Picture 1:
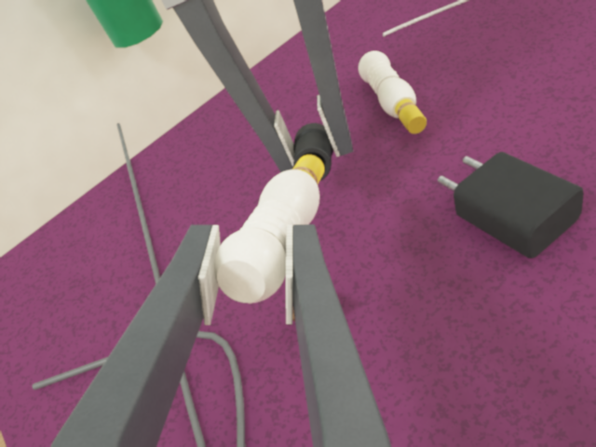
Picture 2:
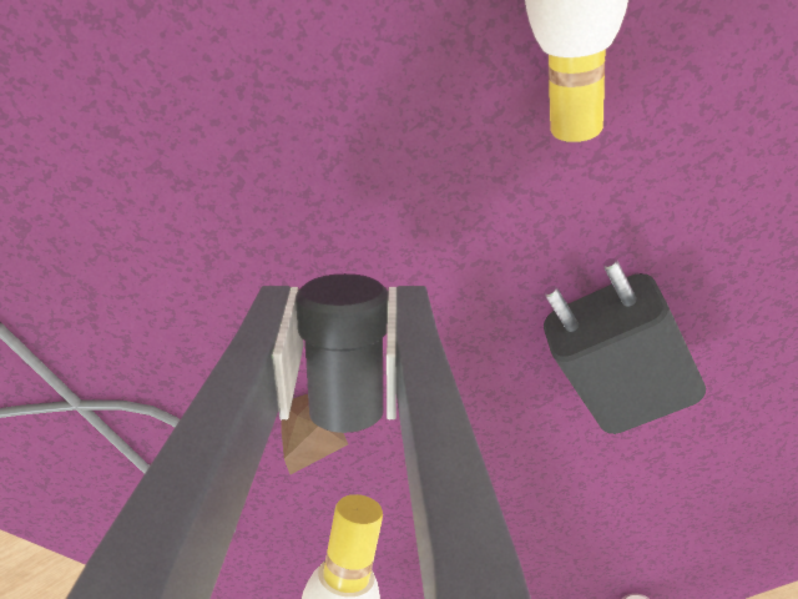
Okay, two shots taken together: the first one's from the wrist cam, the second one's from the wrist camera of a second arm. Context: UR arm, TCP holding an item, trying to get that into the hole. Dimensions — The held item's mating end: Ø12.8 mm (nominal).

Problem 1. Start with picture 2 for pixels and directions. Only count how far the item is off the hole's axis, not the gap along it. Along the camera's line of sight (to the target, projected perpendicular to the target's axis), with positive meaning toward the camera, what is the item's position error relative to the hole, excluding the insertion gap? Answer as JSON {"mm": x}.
{"mm": 8.9}
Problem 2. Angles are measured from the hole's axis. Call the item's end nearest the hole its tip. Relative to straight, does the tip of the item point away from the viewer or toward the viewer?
away
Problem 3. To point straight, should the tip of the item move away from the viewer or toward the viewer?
toward
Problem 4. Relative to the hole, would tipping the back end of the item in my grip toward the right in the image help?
Yes
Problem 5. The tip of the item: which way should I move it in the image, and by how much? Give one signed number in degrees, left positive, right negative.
11°
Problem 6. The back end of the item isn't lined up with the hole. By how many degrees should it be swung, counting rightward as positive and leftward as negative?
+11°
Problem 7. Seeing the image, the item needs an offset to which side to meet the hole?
The left
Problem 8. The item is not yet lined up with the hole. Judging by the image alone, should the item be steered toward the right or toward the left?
Toward the left
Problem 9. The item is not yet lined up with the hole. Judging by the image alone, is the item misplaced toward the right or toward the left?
Toward the right
